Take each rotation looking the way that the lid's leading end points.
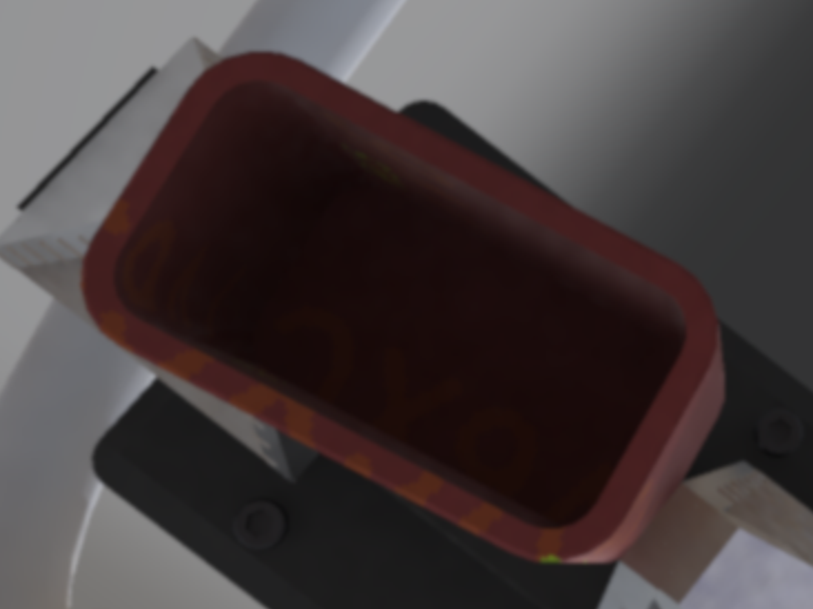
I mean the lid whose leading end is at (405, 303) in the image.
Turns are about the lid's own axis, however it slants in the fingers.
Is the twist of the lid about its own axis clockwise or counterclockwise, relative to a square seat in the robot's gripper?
clockwise
